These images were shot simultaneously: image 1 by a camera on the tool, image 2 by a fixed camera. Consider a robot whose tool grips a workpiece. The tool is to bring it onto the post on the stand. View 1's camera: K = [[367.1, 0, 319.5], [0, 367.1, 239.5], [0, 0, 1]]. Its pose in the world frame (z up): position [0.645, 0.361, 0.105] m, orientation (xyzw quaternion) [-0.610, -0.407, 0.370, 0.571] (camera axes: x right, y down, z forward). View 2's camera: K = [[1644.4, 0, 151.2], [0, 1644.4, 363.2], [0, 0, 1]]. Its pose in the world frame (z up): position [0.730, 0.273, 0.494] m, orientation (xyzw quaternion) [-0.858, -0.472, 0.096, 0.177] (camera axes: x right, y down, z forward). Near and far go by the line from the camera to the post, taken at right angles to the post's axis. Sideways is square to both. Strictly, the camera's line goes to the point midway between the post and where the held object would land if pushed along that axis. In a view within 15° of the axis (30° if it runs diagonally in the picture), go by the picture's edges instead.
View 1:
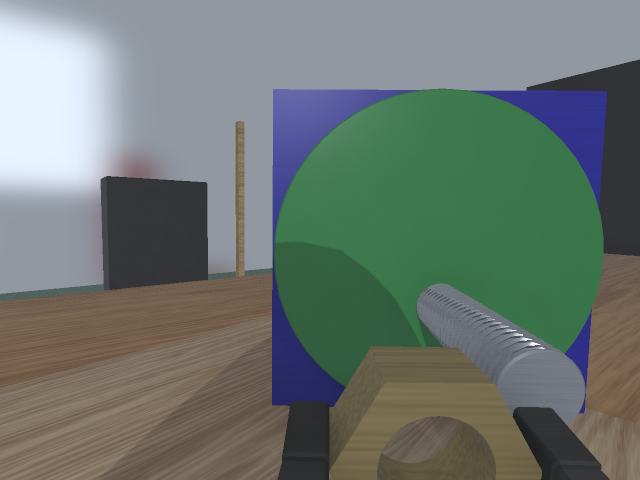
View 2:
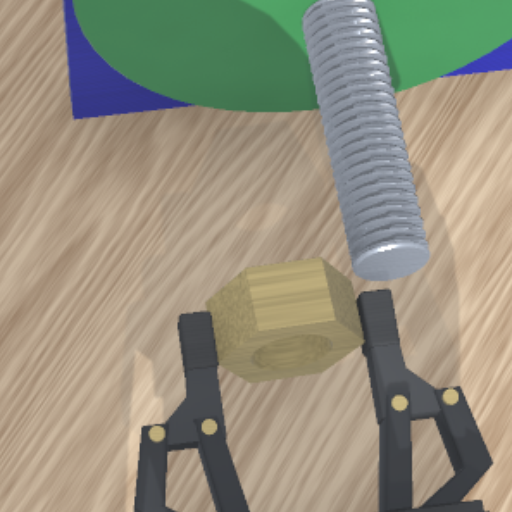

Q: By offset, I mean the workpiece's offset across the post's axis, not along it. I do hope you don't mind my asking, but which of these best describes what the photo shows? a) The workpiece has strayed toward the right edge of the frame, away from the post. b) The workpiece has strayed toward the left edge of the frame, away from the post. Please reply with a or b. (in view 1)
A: b

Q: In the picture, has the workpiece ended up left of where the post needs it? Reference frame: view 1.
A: Yes

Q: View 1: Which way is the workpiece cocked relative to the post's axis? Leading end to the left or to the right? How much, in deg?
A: 1° left
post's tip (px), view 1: (542, 393)
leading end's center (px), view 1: (411, 418)
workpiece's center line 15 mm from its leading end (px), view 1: (428, 456)
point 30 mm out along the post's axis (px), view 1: (639, 475)
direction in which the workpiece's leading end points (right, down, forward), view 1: [0.00, -0.07, 1.00]
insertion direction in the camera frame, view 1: [0.03, -0.07, 1.00]
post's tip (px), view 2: (391, 264)
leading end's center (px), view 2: (278, 290)
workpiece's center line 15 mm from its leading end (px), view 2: (288, 336)
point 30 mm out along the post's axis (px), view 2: (411, 356)
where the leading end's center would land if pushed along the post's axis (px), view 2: (278, 288)
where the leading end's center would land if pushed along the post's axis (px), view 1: (411, 416)
